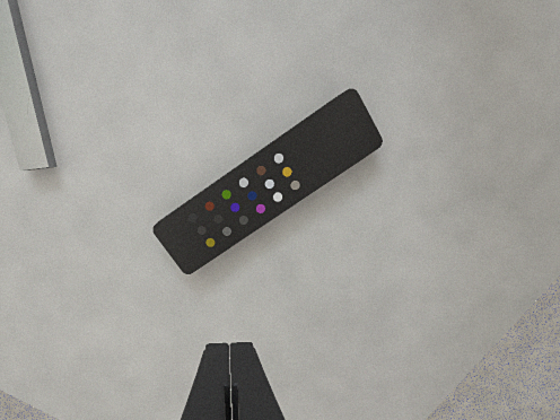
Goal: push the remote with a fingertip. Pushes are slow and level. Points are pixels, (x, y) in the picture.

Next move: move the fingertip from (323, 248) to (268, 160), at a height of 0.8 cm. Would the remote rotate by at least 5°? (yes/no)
yes
